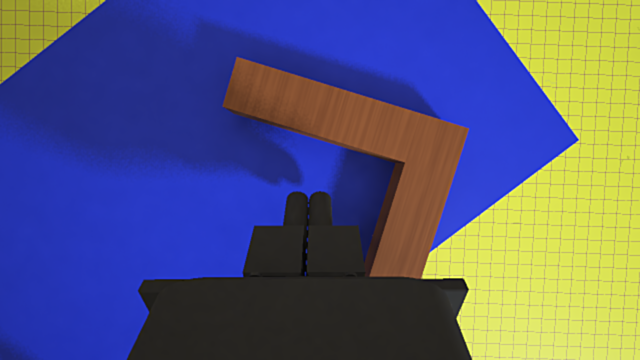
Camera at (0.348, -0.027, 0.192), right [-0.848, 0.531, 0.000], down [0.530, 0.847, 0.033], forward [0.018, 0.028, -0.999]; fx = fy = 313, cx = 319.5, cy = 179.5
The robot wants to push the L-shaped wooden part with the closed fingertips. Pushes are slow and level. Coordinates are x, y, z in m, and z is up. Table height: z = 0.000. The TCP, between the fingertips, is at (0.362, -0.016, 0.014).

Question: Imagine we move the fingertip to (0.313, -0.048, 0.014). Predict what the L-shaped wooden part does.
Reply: It slides, and turns clockwise by about 10° (seen from above).

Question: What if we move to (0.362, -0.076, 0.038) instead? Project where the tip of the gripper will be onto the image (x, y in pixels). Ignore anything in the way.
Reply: (241, 100)

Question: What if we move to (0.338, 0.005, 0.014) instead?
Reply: (364, 208)

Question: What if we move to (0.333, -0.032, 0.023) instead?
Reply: (337, 147)
